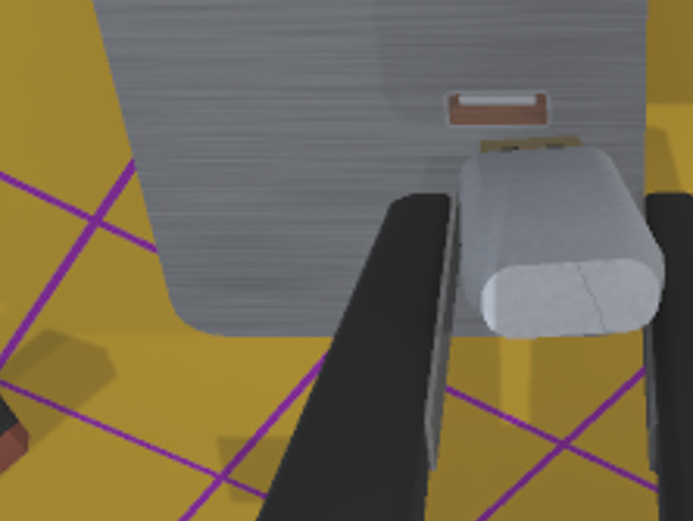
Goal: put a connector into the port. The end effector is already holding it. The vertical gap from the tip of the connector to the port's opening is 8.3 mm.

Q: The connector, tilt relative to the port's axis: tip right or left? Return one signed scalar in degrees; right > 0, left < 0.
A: -4
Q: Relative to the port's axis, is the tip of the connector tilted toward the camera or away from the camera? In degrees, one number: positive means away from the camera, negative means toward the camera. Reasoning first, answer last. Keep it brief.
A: If it were straight, the connector would be seen about 40° from end-on
It's seen about 14° from end-on
Its tail end leans 40 - 14 = 26° toward the camera, so its tip points away from the camera
=> 26
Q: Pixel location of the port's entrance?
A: (497, 109)
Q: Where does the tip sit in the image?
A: (530, 155)
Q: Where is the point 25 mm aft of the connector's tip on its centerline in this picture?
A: (546, 212)
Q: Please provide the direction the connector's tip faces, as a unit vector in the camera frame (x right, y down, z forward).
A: [-0.07, -0.12, 0.99]
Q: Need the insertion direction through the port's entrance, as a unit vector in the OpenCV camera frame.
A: [0.03, -0.55, 0.83]
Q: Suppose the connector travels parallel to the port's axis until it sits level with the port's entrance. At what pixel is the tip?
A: (532, 113)
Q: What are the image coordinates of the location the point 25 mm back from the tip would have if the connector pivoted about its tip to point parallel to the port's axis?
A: (522, 308)
